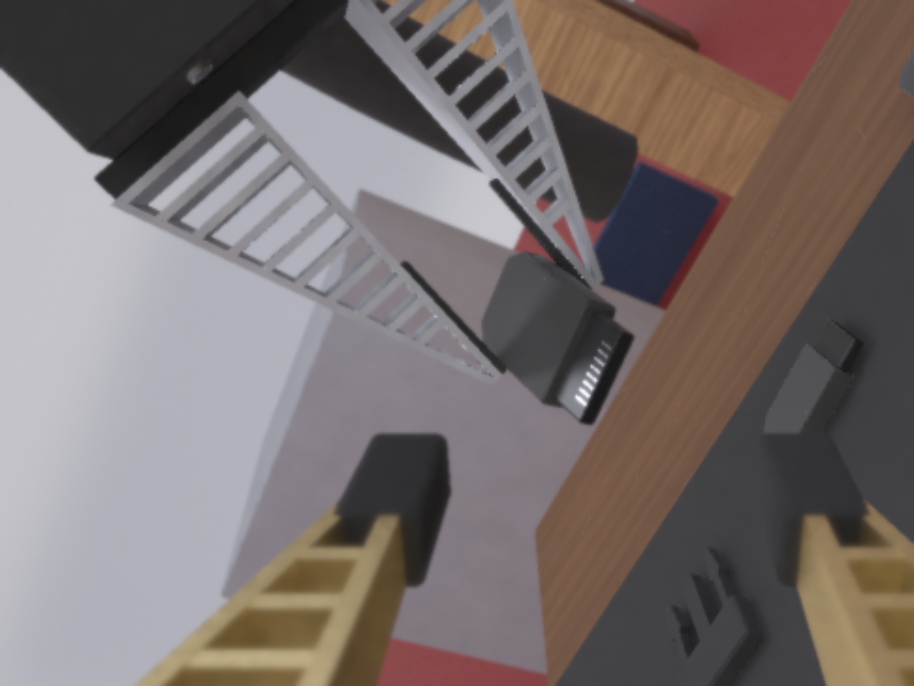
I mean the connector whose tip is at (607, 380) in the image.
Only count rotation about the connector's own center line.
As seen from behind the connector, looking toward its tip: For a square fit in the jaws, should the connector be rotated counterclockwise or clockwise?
counterclockwise
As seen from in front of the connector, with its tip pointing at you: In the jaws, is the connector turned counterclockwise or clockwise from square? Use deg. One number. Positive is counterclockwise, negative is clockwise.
29
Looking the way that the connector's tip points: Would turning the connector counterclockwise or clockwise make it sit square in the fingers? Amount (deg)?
29° counterclockwise
